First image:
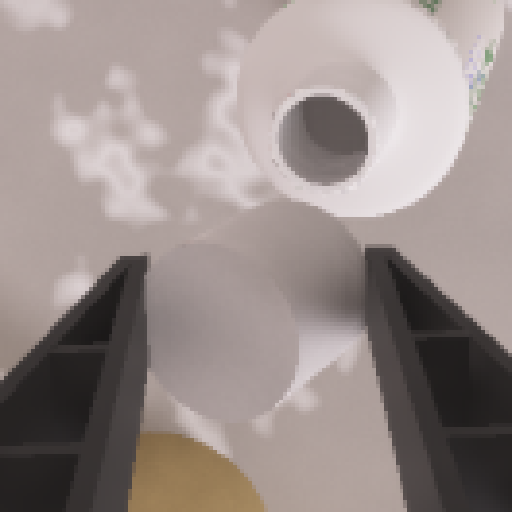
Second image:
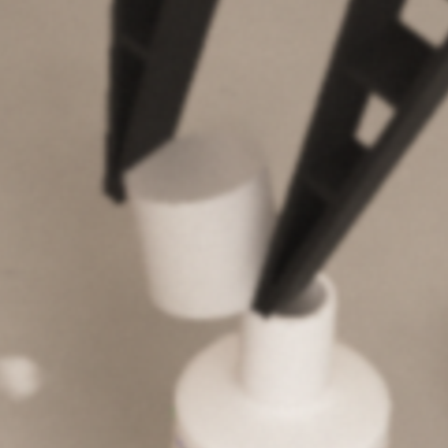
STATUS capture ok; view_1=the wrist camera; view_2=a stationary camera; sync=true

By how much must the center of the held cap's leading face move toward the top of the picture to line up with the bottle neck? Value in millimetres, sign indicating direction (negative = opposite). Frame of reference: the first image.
+13
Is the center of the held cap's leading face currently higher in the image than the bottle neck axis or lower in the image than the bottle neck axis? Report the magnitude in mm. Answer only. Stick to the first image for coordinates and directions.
13 mm lower
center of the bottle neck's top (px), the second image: [288, 293]
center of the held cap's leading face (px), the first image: [295, 281]
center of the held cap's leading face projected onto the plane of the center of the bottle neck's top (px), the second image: [216, 337]
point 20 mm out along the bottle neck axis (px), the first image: [288, 186]
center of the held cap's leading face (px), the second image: [219, 281]
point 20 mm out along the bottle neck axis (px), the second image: [295, 179]
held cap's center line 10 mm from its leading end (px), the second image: [205, 217]
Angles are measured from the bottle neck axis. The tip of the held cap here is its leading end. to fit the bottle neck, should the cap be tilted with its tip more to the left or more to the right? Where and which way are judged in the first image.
left
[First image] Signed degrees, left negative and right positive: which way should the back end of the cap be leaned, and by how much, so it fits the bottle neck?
+16°
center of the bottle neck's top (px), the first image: [323, 140]
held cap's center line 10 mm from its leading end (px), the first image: [251, 309]
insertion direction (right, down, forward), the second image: [0.01, 0.78, 0.63]
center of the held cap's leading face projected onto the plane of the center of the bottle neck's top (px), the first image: [312, 253]
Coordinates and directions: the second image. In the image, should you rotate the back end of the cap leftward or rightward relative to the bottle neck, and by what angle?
Rightward, 13°
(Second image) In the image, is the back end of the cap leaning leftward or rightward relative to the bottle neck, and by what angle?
Leftward, 13°
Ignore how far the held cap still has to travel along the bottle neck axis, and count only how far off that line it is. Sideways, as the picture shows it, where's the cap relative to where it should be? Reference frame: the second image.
Too far left
